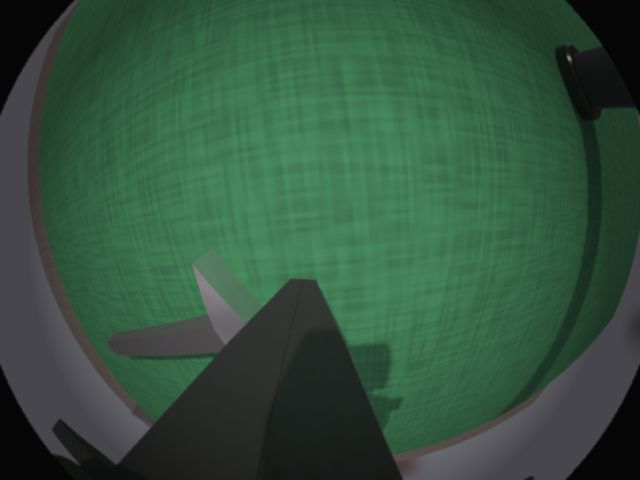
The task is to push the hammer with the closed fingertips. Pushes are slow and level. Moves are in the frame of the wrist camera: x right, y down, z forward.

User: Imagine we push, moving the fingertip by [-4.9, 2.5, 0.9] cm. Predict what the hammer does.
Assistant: It slides, and turns counterclockwise by about 10° (seen from above).

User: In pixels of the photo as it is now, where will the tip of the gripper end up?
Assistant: [230, 321]

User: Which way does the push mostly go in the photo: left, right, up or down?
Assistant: left

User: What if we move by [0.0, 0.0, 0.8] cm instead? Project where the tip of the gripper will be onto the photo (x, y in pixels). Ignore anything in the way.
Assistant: [304, 287]
